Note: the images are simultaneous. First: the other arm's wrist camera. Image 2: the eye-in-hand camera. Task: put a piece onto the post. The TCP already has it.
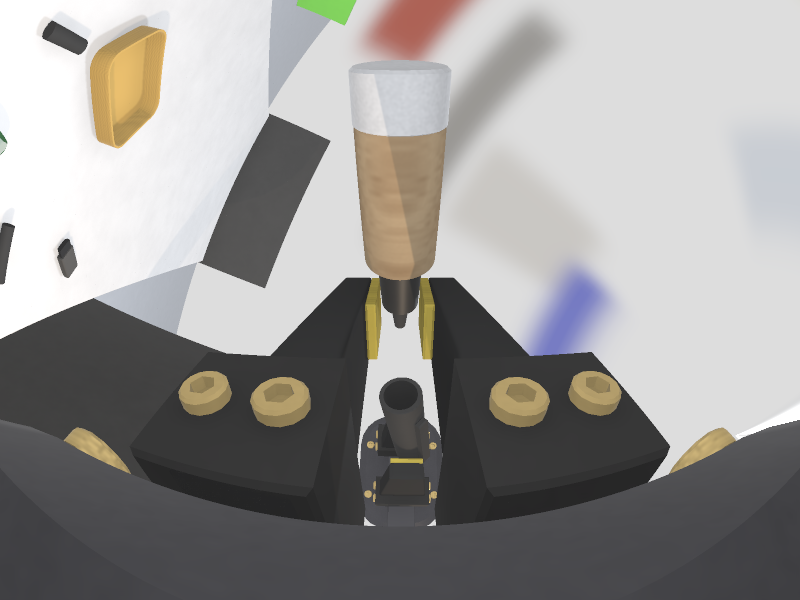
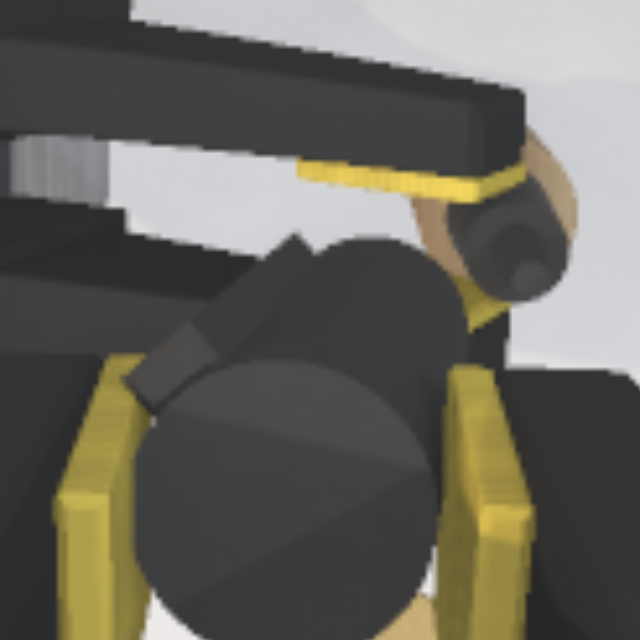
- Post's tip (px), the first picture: (400, 324)
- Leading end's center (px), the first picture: (400, 394)
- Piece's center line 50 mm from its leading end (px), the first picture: (411, 448)
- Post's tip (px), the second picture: (531, 280)
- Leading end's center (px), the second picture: (372, 331)
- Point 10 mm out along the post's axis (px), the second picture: (547, 310)
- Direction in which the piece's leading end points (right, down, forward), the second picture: [0.13, -0.26, 0.96]
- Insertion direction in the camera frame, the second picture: [0.01, -0.36, 0.93]
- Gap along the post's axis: 19.8 mm
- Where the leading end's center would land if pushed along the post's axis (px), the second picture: (364, 269)
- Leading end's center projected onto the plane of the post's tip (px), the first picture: (400, 366)
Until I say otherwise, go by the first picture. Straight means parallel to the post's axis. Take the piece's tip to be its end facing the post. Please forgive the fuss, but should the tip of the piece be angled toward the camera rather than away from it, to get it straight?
Yes
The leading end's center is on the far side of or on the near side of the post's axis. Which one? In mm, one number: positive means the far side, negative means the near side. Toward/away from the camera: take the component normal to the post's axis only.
-14.7
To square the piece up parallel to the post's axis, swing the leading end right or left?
Right
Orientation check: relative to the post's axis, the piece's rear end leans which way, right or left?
Right
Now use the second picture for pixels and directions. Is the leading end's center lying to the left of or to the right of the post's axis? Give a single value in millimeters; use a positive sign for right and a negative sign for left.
-14.7
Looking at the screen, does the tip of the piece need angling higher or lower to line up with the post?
Higher
